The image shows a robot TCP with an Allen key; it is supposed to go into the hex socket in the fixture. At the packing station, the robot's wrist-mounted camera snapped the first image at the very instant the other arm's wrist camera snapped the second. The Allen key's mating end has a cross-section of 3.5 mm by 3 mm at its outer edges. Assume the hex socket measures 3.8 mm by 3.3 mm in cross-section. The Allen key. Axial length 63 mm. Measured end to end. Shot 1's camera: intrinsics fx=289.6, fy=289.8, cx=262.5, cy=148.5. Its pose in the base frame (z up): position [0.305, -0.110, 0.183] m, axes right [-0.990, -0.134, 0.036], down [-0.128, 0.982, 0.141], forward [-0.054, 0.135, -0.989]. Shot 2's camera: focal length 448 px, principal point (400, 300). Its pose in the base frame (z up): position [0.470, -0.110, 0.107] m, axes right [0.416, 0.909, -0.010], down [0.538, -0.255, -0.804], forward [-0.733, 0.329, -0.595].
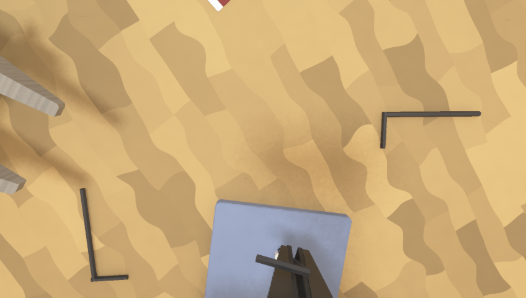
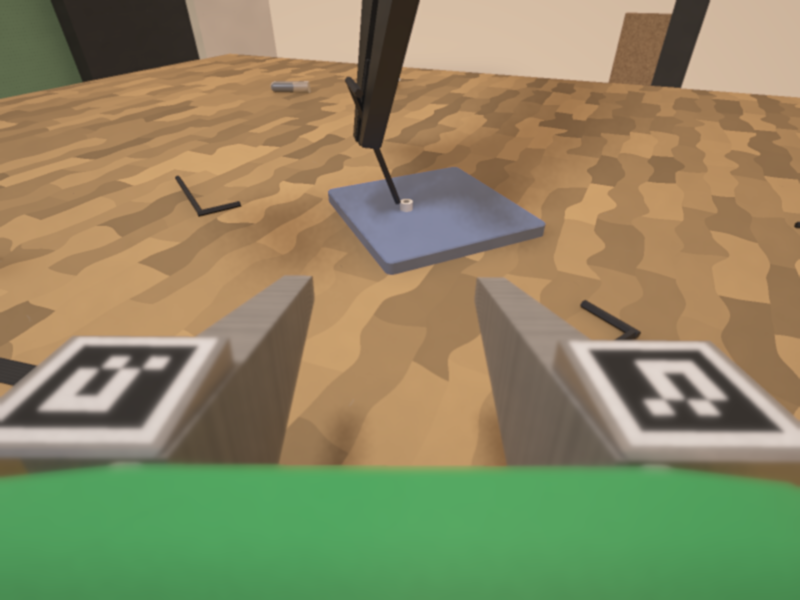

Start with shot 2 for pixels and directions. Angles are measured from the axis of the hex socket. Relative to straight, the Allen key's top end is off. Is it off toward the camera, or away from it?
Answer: toward

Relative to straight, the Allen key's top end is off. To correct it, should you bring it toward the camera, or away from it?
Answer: away

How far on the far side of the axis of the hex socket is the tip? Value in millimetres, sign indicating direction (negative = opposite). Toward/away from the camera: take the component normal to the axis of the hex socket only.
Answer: -3.0

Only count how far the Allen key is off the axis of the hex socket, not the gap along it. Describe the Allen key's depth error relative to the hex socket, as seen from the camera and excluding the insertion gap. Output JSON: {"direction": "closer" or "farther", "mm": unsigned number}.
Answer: {"direction": "closer", "mm": 3.0}

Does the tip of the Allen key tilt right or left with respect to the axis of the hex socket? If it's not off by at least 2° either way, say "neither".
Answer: Right

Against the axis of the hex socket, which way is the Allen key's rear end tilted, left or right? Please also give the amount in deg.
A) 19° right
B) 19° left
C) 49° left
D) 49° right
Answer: B

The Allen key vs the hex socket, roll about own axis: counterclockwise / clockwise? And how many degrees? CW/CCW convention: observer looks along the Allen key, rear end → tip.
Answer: Hard to tell from this view: somewhere between 36° clockwise and 8° counterclockwise. A closer look or another angle would help.

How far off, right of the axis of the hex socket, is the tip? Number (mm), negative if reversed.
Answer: -4.2

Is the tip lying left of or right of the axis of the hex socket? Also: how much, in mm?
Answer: Left, 4.2 mm
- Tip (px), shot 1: (279, 250)
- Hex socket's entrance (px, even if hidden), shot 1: (280, 257)
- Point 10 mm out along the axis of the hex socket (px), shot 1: (281, 266)
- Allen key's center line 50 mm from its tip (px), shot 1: (298, 266)
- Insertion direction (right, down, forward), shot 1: [-0.04, -0.14, 0.99]
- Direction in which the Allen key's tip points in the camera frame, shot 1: [-0.12, 0.19, 0.97]
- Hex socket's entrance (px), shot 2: (406, 201)
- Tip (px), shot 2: (398, 202)
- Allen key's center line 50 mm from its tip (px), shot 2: (360, 108)
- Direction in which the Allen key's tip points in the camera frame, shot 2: [0.33, 0.69, 0.64]
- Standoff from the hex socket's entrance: 0.6 mm
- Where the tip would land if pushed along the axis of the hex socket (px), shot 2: (398, 204)
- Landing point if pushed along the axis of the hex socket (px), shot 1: (279, 249)
